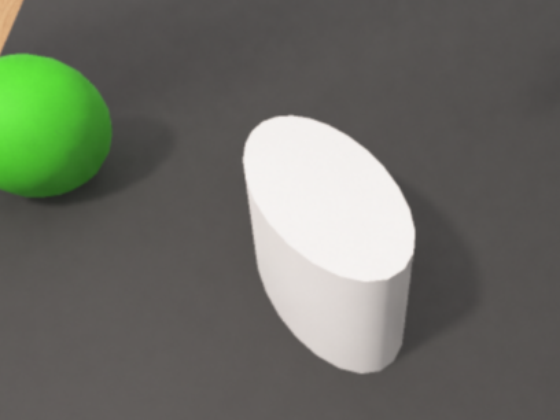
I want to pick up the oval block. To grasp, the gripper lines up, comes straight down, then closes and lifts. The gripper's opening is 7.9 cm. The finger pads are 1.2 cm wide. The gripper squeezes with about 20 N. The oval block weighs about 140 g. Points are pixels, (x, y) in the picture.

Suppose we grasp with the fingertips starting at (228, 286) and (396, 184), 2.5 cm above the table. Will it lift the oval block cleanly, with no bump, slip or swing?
Yes
